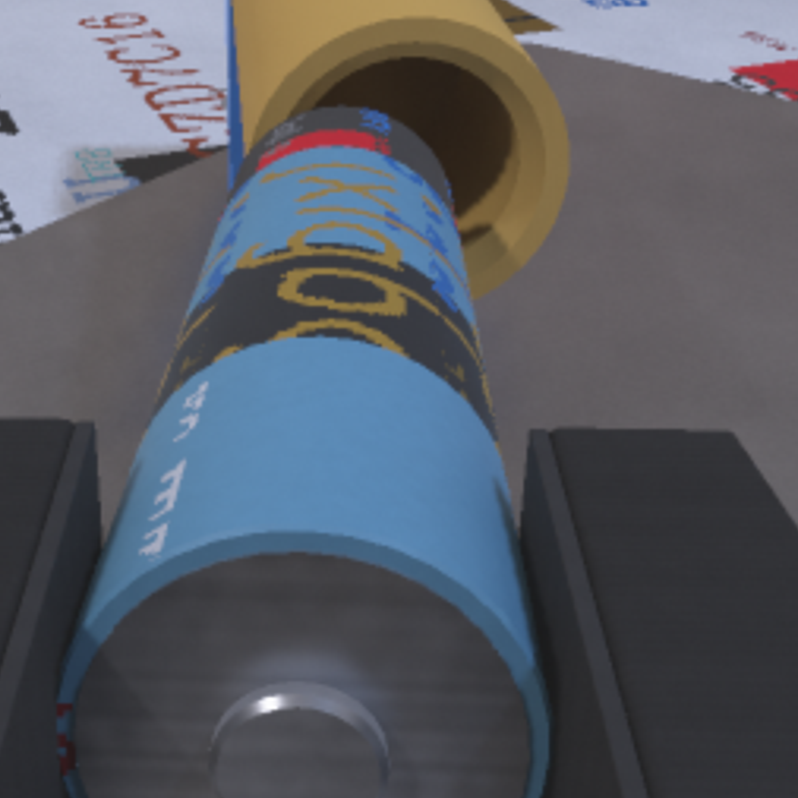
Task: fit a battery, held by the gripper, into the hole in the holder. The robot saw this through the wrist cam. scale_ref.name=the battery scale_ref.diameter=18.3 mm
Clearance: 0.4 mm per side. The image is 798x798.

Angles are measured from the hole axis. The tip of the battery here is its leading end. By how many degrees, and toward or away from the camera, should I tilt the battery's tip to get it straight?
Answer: 9 degrees, toward the camera.

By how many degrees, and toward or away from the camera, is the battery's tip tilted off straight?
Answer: 9 degrees, away from the camera.

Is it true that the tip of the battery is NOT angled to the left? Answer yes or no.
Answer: yes

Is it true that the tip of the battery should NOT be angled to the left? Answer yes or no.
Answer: no

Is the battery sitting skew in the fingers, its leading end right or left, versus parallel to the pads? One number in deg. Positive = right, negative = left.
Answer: 2

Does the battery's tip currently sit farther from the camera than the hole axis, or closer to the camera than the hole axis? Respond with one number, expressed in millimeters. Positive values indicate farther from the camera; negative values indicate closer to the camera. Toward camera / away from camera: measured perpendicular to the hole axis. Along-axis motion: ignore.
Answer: 0.9

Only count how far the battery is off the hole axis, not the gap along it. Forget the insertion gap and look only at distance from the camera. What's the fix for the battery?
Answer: Move it toward the camera.

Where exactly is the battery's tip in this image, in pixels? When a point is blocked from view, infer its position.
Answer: (340, 214)

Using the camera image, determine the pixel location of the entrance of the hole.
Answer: (409, 175)

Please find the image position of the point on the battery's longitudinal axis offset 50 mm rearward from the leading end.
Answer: (316, 533)

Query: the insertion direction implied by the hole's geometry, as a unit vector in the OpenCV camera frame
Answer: [-0.07, -0.44, 0.89]

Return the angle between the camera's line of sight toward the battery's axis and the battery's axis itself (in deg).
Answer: 17°

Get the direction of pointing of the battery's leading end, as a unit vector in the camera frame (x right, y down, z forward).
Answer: [0.05, -0.33, 0.94]

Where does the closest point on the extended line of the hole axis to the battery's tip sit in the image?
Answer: (411, 182)

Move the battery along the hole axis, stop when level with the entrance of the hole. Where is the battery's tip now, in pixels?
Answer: (338, 206)
